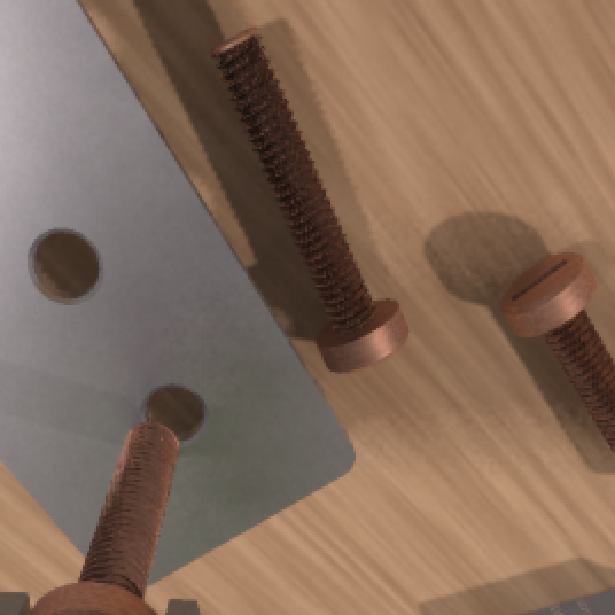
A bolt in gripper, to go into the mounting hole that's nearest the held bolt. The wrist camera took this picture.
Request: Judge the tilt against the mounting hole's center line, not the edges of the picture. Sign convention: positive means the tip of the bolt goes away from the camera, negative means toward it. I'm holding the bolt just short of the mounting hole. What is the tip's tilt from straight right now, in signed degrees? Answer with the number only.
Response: -4
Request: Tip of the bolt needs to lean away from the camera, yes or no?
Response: Yes
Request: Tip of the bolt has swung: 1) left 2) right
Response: 2
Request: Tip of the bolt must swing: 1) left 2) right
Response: 1
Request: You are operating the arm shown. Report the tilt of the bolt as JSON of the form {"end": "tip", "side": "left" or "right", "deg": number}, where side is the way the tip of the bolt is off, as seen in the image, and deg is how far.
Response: {"end": "tip", "side": "right", "deg": 4}
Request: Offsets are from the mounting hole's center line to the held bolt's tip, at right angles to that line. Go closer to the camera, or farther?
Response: Closer.
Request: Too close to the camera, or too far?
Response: Too far.
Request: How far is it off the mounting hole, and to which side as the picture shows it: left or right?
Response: 3.2 mm to the left
